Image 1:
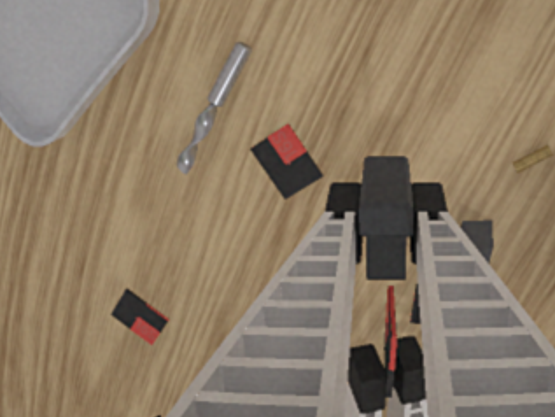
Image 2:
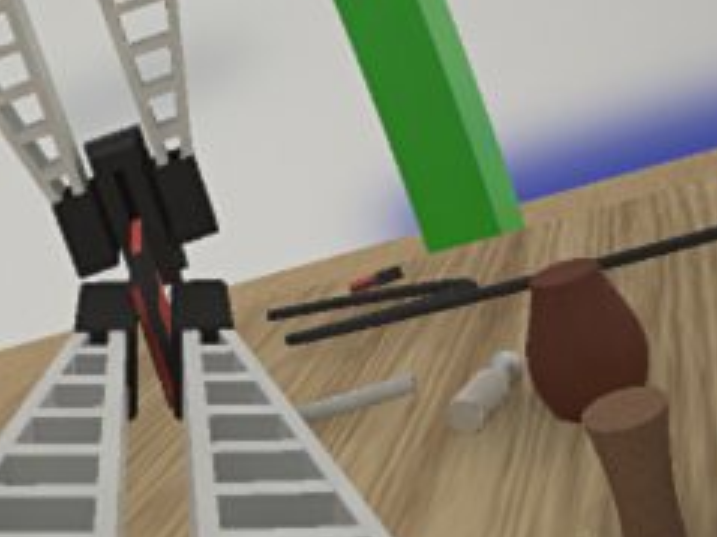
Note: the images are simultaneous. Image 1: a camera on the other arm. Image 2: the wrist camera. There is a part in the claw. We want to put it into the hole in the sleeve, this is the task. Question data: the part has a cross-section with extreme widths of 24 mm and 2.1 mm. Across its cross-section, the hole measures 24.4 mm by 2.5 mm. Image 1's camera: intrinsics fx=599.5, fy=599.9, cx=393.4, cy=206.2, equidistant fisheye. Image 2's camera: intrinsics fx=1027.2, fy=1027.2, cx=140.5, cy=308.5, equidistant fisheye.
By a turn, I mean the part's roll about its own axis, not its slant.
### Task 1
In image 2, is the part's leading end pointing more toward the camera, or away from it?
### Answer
away
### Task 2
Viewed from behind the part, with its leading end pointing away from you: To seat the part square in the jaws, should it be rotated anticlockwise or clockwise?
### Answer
clockwise
